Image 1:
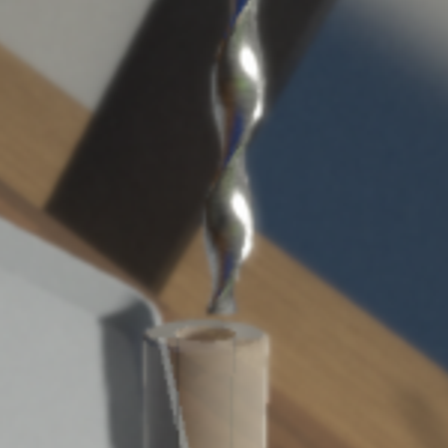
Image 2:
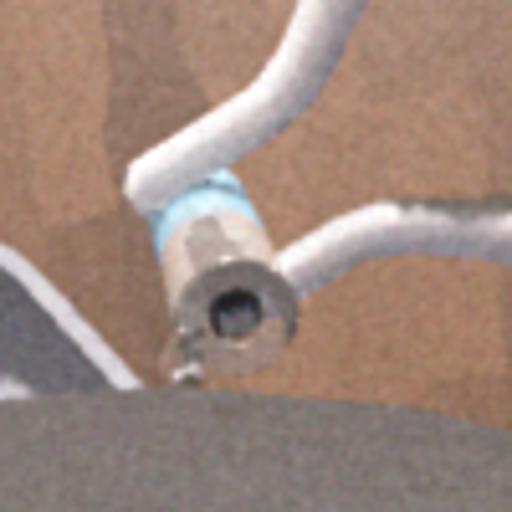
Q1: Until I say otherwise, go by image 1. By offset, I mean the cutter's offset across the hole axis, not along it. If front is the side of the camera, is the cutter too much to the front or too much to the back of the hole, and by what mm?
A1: Too much to the back, 5.5 mm.
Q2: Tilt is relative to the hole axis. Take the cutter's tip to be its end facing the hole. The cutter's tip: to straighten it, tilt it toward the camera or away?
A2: Away, by 3°.
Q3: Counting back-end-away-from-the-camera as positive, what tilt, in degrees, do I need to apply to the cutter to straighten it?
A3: -3 degrees
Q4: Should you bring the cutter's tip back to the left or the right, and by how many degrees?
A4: The right, 4°
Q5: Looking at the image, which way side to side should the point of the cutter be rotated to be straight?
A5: Right
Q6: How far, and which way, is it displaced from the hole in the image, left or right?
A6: 1.5 mm right
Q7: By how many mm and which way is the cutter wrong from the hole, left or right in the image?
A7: 1.5 mm right
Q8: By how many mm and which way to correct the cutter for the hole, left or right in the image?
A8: 1.5 mm left
